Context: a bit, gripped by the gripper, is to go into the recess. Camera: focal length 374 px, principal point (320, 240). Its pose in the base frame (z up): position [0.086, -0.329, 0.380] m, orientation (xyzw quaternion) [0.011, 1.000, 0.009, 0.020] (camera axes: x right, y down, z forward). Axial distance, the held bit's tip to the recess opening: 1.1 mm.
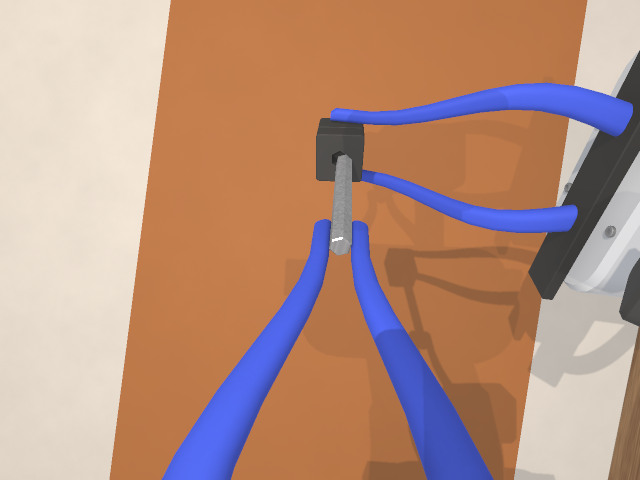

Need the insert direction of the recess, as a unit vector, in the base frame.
[-0.05, -0.55, -0.83]
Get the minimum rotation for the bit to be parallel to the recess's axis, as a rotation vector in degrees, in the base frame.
[0, 0, 0]
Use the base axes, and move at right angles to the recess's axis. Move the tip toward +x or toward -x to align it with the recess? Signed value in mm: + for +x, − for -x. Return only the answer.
2.0
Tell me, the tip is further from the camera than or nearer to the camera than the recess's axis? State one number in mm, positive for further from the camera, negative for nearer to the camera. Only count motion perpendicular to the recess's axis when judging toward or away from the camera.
0.4
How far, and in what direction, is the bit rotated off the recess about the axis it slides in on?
12 degrees clockwise
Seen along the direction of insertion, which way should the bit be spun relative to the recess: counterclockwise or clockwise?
It should be spun counterclockwise.
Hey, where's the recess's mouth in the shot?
(339, 159)
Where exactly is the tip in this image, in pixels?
(344, 161)
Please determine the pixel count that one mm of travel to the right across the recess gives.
2.3
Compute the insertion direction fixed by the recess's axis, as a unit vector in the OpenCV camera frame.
[0.07, -0.56, 0.82]
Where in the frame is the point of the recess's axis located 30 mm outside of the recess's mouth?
(337, 191)
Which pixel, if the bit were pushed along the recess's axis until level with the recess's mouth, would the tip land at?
(344, 160)
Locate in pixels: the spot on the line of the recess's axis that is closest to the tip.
(339, 160)
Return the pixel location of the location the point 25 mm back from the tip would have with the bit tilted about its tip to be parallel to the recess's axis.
(342, 188)
